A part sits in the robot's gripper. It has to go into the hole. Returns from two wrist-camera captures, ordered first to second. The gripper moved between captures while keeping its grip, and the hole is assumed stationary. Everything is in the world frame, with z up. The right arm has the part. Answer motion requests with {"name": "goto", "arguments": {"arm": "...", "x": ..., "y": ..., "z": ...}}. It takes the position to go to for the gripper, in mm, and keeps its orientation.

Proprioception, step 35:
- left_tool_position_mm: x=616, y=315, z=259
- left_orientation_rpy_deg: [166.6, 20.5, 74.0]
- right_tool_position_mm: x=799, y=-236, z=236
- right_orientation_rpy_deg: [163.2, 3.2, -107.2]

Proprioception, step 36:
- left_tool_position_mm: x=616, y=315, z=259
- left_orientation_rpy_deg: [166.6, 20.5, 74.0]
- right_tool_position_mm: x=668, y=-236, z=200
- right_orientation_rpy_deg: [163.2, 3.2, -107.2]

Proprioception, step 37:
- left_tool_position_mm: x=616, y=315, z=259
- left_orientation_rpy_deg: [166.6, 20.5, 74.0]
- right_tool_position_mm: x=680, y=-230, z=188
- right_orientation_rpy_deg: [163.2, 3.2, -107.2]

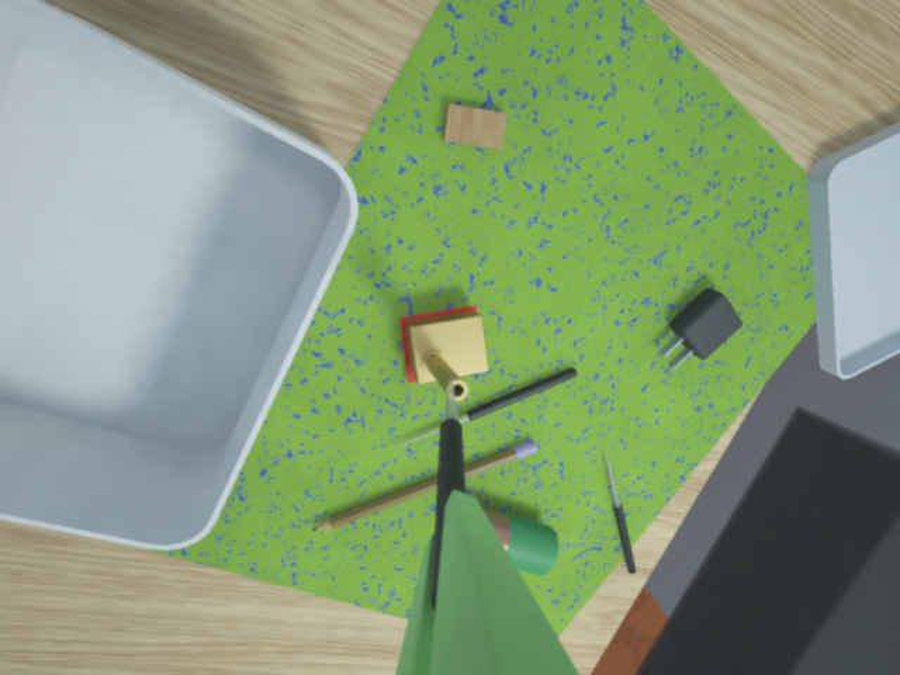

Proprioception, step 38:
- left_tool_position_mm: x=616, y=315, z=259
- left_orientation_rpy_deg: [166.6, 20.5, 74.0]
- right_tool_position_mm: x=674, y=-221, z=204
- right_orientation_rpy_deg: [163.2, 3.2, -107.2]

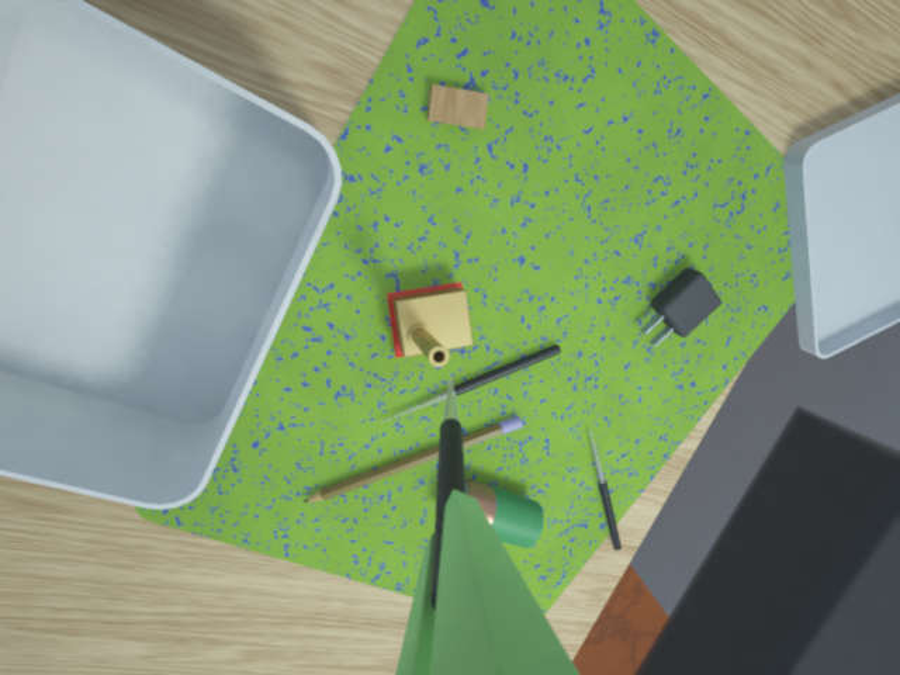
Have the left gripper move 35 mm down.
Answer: {"name": "goto", "arguments": {"arm": "left", "x": 616, "y": 315, "z": 224}}
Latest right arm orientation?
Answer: [163.2, 3.2, -107.2]
